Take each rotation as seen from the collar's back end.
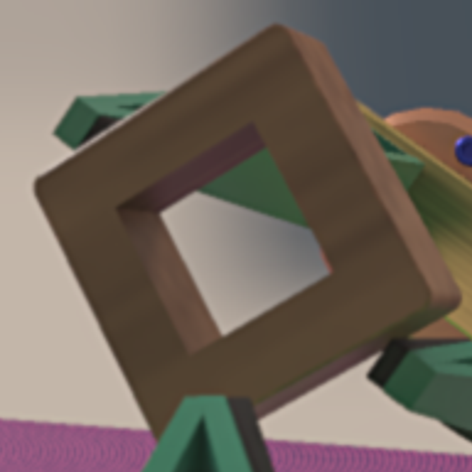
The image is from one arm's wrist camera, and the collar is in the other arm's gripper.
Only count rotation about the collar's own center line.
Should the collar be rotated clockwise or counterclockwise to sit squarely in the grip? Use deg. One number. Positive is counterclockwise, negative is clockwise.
-25
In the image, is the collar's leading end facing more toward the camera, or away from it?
toward
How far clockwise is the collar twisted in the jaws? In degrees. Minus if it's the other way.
-25
